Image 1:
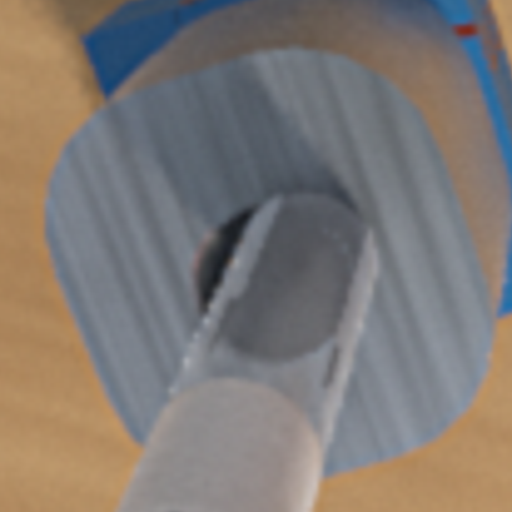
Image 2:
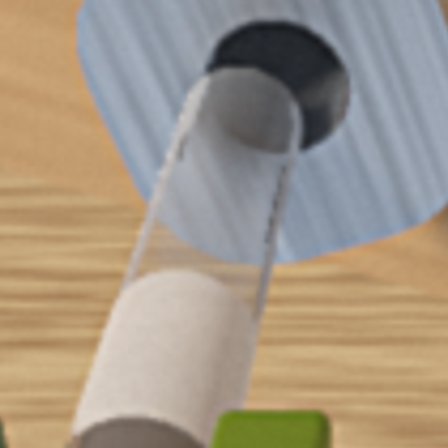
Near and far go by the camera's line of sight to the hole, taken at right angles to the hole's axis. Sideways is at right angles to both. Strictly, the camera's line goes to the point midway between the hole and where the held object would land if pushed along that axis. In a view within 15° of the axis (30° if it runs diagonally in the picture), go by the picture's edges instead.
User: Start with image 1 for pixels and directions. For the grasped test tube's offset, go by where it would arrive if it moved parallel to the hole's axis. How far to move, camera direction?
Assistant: 3.6 mm away from the camera.
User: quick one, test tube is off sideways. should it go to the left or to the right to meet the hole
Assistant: to the left
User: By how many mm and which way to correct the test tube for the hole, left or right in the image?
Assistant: 1.3 mm left
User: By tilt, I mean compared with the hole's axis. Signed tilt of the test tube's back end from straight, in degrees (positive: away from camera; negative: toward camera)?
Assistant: +4°
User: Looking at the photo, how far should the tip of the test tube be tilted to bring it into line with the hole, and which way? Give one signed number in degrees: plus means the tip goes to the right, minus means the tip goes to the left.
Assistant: 2°
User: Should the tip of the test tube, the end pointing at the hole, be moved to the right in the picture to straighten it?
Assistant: Yes
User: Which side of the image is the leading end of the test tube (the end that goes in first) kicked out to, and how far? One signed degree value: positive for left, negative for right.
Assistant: 2°
